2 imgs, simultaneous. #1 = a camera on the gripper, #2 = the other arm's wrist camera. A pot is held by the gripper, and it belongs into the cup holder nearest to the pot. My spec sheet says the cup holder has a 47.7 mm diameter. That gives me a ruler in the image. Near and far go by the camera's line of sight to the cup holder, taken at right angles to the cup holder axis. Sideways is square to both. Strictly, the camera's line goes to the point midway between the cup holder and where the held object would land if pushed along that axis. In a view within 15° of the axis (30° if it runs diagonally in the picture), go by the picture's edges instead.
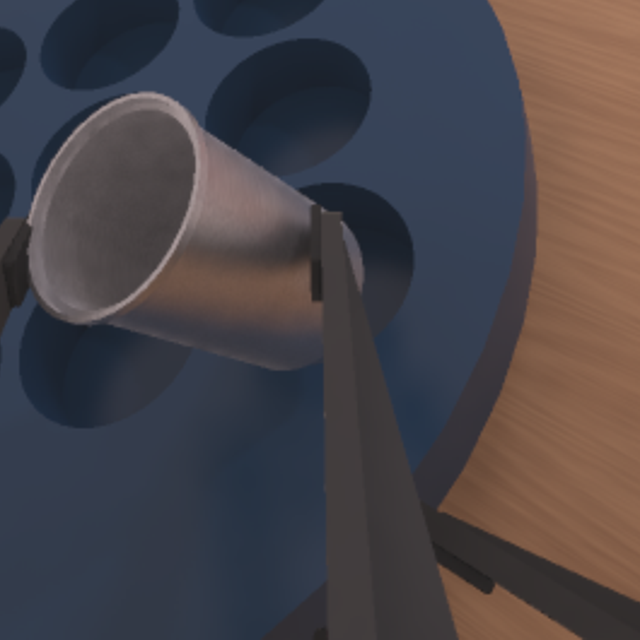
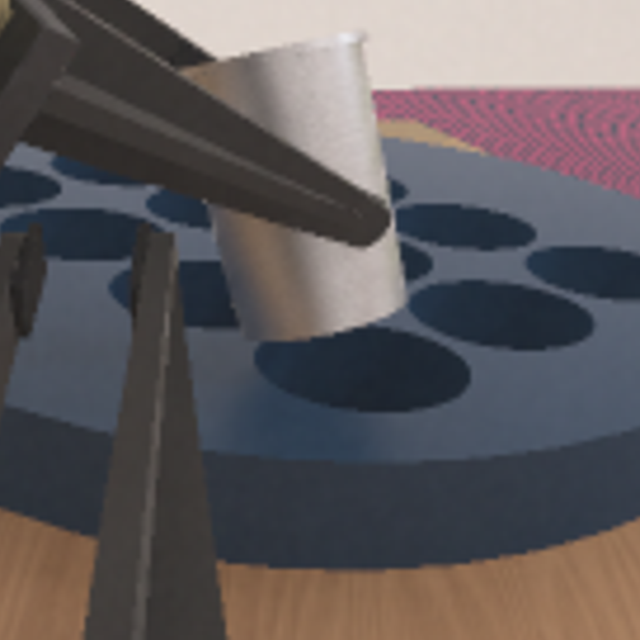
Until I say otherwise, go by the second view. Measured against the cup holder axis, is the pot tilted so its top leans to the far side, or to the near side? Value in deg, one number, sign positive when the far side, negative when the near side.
9
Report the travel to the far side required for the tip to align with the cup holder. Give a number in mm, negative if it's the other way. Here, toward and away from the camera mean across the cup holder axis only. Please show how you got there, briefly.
The second view: tip at [324, 316], cup holder at [363, 364]
The first view: tip at [294, 287], cup holder at [315, 267]
Let g be the gap along the axis, d the offset away from the second view's camera, and s the offset to the right in the second view
s ≈ -9.3 mm
In the second view it looks 9.0 mm out along the axis: 0.92 g + 0.4 d + 0.01 s = 9.0
In the first view it looks -1.2 mm out along the axis: 0.55 g + 0.77 d + 0.31 s = -1.2
Solving: g = 13.0 mm, d = -7.1 mm
Answer: 7.1
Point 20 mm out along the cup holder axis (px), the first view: [288, 224]
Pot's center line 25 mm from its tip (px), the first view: [220, 253]
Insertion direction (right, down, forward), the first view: [0.28, 0.63, 0.72]
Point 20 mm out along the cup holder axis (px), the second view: [372, 278]
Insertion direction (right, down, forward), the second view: [-0.08, 0.98, 0.15]
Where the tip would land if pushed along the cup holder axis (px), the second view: [318, 373]
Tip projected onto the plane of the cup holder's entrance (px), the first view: [311, 313]
